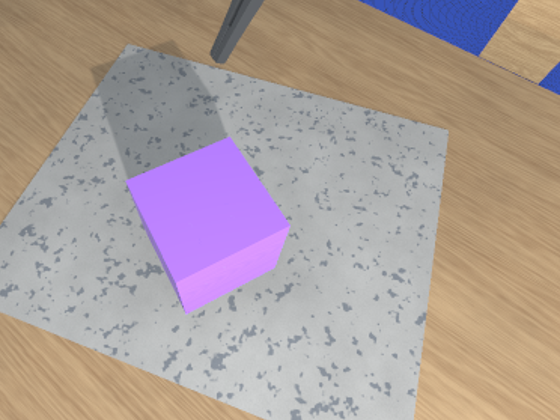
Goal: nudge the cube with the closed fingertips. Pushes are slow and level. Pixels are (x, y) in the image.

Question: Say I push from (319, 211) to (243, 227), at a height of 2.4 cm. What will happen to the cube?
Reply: It slides along with almost no turn.
